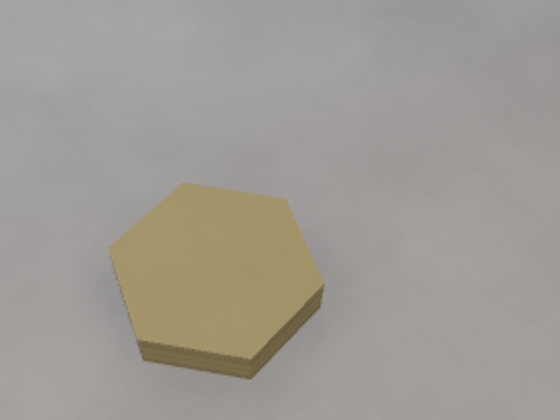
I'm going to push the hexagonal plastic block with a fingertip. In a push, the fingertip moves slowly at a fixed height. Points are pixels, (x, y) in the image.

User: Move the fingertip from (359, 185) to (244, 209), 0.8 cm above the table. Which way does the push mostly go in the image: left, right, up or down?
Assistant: left

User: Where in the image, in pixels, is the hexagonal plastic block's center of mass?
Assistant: (215, 278)

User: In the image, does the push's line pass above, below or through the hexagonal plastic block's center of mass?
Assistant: Above it

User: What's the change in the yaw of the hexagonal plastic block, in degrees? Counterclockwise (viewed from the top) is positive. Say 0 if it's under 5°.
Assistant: 22
